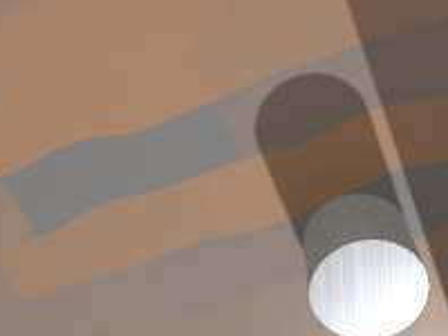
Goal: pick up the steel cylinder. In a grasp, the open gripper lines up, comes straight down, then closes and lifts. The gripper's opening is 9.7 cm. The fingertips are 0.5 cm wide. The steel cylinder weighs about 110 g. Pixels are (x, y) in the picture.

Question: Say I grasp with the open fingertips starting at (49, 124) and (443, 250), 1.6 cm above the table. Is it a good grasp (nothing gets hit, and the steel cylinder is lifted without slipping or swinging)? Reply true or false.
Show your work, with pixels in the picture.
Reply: Way in: clear.
The fingers overlap it by 0.7 cm from their tips.
They only catch its edge, so the first finger pushes it aside.
Answer: false
